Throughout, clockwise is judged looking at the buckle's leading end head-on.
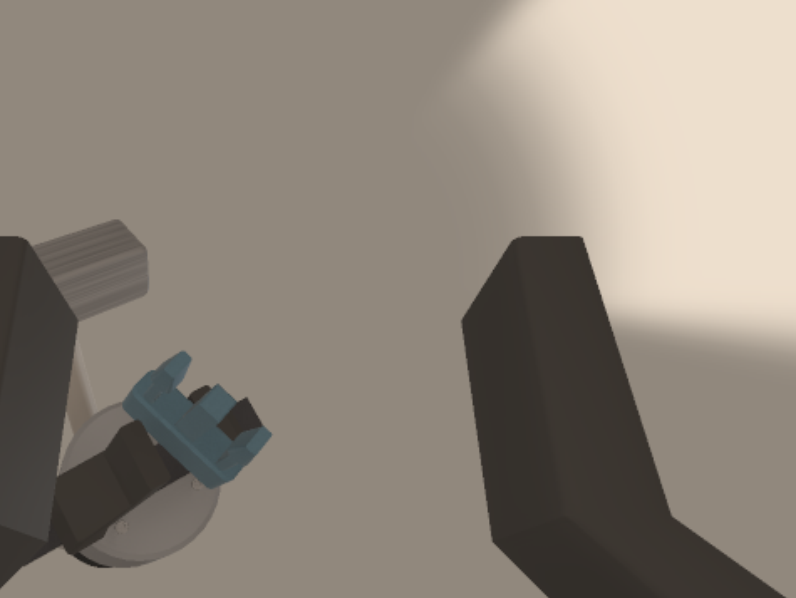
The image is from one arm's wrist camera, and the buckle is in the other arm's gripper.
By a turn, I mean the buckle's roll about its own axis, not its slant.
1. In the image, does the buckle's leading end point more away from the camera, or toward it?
toward
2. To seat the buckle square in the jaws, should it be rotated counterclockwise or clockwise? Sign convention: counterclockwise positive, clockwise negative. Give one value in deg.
-20
